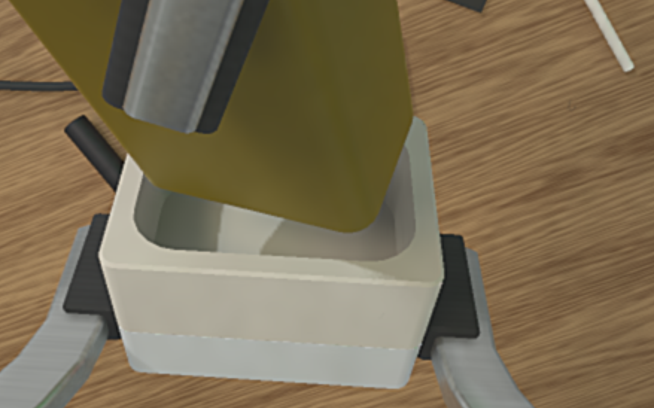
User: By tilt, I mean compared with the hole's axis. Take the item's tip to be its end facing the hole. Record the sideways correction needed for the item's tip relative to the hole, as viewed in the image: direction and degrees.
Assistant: Left, 15°
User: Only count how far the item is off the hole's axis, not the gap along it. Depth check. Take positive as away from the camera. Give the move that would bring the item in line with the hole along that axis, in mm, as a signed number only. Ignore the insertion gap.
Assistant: +3.3
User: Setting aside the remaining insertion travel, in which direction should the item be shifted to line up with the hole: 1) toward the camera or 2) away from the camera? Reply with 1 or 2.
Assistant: 2
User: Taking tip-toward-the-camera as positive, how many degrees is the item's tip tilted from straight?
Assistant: -12 degrees
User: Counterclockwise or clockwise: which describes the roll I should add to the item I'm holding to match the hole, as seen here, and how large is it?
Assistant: Counterclockwise, 20°.
